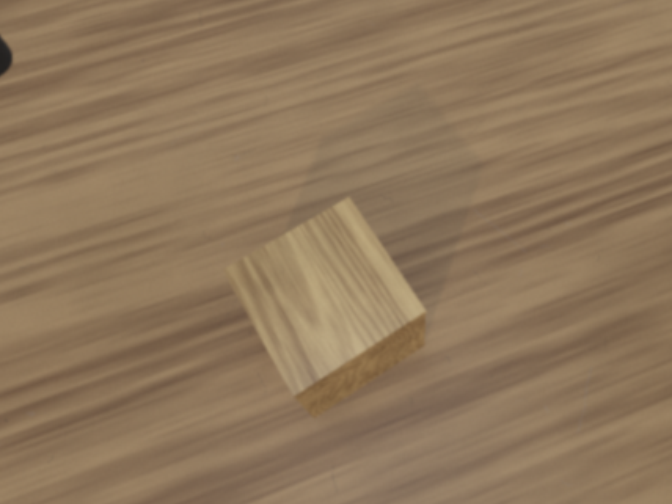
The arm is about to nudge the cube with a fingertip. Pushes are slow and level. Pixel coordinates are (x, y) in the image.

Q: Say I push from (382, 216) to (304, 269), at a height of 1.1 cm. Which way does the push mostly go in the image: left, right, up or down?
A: left

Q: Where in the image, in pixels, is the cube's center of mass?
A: (331, 310)

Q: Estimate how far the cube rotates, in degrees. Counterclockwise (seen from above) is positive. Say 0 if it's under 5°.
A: 38
